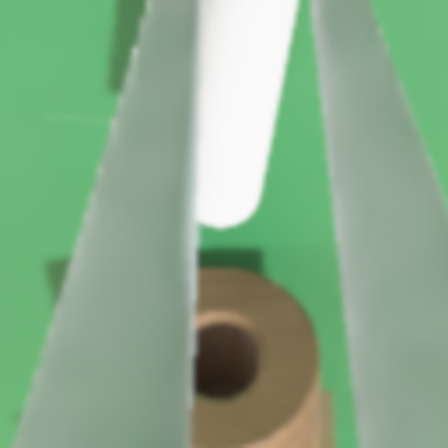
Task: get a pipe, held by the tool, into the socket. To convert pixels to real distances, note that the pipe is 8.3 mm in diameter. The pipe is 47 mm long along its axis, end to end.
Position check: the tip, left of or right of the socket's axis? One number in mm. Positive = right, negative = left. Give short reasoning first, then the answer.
Tip at [217, 189], socket at [218, 356]
Gap along the axis ≈ 34.1 mm
Pushed straight in, it lands at [229, 343]
Its miss has a component of 11.8 px right
Scale that way ≈ 8.72 px/mm
Offset = 11.8 / 8.72 = 1.4 mm
=> 1.4
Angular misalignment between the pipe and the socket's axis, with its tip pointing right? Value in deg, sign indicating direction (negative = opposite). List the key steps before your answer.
Tip at [217, 189]
20 mm back along its center line: [236, 71]
If it were straight, that would be at [208, 75]
The difference has a component of 28.2 px right
At about 10.9 px/mm, that's 28.2 / 10.9 = 2.6 mm
Its tail end leans asin(2.6 / 20) = 7° that way, so its tip points left
=> -7
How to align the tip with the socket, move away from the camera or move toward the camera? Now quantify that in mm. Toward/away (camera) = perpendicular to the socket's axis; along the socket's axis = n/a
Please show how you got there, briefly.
Tip at [217, 189], socket at [218, 356]
Gap along the axis ≈ 34.1 mm
Pushed straight in, it lands at [229, 343]
Its miss has a component of 12.2 px away from the camera
Scale that way ≈ 8.07 px/mm
Offset = 12.2 / 8.07 = 1.5 mm
=> Toward, 1.5 mm
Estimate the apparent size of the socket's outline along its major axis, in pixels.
84 px
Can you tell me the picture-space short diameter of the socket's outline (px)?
78 px
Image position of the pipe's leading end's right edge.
[258, 188]
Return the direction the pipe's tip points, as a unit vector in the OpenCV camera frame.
[-0.10, 0.66, 0.74]
